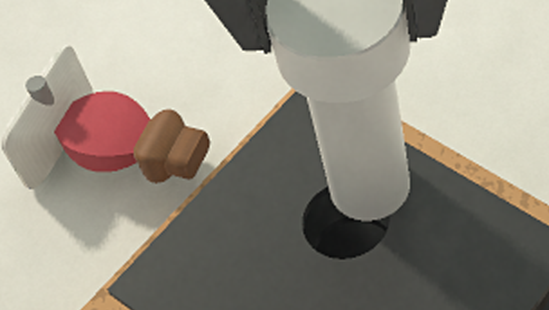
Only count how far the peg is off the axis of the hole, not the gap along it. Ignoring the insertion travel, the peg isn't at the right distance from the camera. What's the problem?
It's too far from the camera.
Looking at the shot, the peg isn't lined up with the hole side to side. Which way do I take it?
Left
